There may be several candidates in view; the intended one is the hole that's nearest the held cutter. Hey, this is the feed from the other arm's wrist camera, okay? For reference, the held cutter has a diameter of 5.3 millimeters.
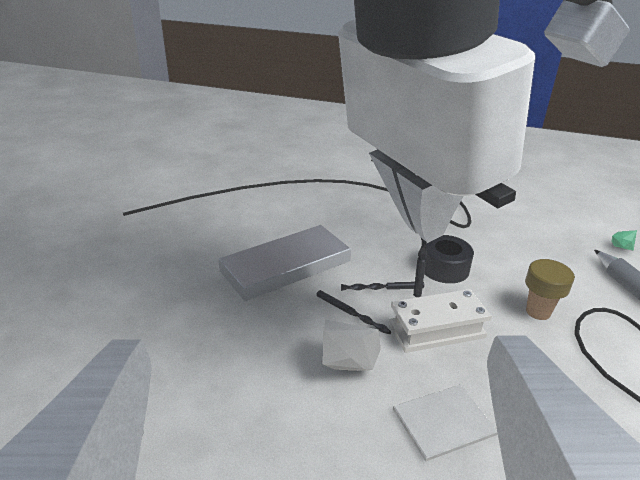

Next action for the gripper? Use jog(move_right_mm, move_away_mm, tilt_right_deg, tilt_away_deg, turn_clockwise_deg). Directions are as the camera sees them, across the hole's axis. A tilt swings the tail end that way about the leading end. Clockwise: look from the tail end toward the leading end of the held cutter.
jog(0.5, -1.3, 2, -2, 0)
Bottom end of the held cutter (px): (417, 295)
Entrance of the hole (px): (415, 311)
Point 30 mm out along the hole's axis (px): (421, 274)
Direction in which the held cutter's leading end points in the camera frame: [0.00, 0.86, 0.51]
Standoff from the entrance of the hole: 12 mm
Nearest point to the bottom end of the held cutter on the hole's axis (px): (417, 297)
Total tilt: 2.8°
